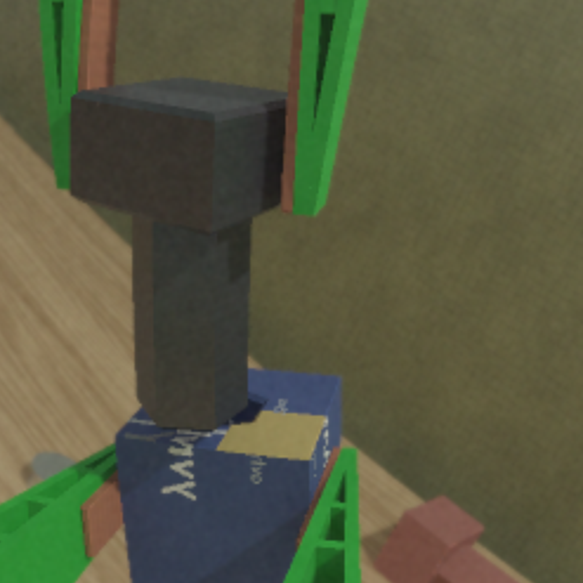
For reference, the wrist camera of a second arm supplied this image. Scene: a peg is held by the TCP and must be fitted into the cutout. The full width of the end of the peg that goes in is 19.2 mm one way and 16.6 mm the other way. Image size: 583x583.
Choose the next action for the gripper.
Tilt the peg's tail end 6 degrees to the far side, pivoting on its tip. Roll it 18 degrees counterclockwise, as seen from its tail end. Move the peg 4.2 mm right and 15.7 mm to the far side. Then push it straight in.

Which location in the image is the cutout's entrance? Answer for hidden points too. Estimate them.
(214, 405)

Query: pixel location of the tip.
(191, 408)

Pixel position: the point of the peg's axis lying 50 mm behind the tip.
(194, 118)

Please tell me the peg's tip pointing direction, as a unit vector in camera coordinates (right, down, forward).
[-0.09, 0.97, 0.21]

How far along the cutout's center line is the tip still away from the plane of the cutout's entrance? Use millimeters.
6.6 mm

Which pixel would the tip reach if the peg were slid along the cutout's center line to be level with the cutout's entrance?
(193, 442)

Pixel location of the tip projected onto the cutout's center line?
(213, 374)
